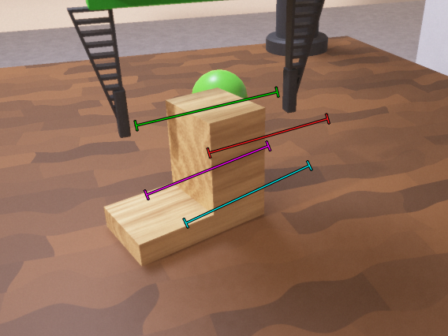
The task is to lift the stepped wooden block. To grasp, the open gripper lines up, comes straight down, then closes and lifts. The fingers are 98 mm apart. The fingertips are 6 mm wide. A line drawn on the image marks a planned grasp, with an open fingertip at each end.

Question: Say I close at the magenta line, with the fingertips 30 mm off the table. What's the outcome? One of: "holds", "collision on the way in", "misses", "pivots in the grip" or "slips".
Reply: holds
